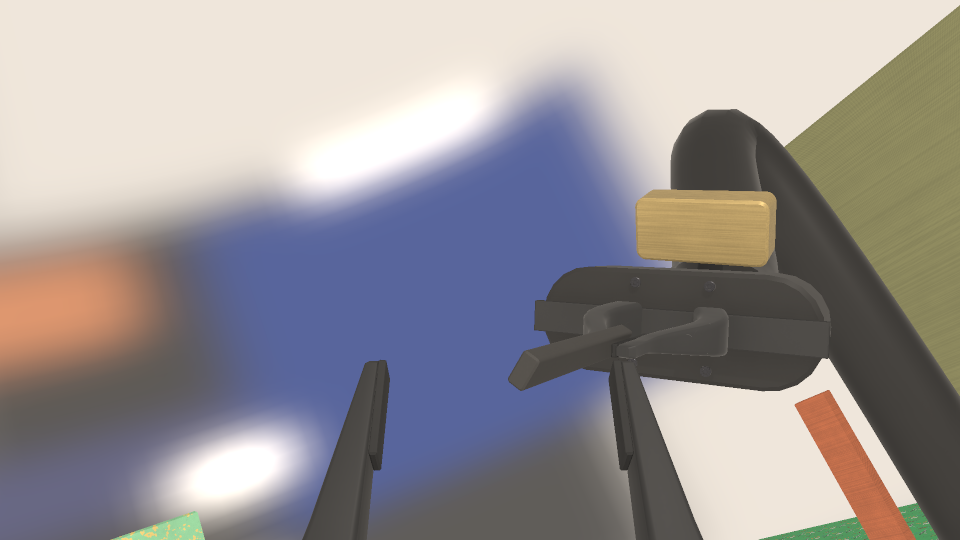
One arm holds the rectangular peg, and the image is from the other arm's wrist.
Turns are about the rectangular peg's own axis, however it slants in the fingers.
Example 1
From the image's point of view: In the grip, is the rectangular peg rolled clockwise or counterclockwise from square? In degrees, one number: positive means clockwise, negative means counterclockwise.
+29
